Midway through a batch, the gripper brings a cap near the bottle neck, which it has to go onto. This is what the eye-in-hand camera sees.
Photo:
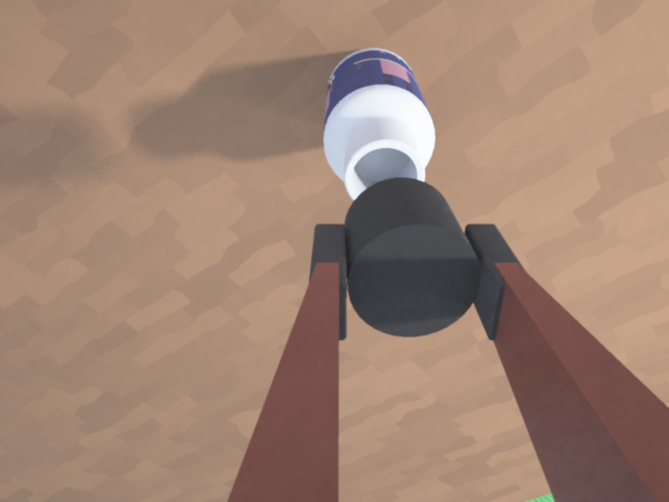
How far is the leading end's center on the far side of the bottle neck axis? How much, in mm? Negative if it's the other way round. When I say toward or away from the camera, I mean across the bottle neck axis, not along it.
0

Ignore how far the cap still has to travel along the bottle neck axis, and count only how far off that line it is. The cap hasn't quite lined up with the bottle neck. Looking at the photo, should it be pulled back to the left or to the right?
It should be pulled back to the left.

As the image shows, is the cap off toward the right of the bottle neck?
Yes

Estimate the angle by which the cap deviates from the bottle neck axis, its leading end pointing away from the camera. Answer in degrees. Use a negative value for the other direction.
7

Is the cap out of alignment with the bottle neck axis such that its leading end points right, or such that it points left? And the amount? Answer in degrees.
3° left
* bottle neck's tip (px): [384, 178]
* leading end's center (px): [398, 228]
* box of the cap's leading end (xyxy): [343, 177, 452, 274]
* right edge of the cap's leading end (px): [452, 218]
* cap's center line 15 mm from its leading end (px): [405, 253]
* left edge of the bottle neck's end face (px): [346, 185]
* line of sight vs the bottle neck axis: 28°
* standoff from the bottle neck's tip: 30 mm
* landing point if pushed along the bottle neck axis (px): [389, 178]
